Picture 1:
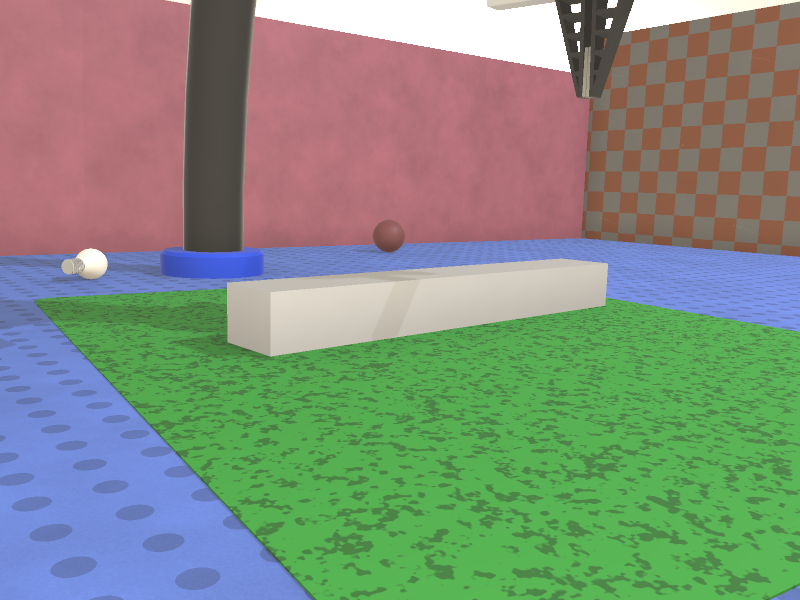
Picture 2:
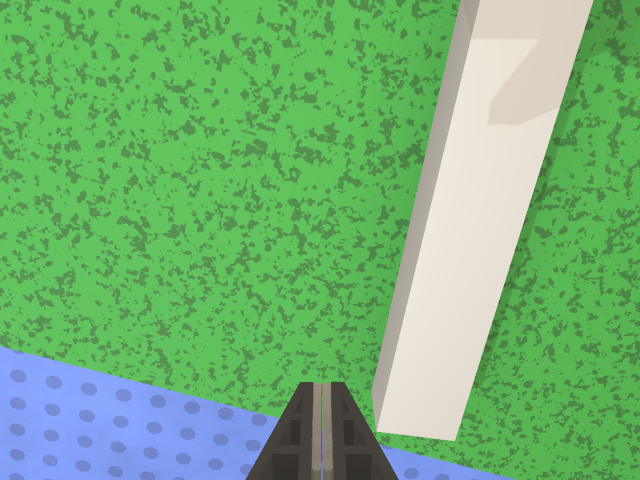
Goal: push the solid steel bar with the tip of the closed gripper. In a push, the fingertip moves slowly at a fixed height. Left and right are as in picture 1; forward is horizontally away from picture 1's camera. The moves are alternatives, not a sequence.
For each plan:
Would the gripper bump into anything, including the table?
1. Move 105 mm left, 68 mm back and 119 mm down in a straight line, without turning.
No.
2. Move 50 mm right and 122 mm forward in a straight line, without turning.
No.
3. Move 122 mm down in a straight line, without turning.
No.
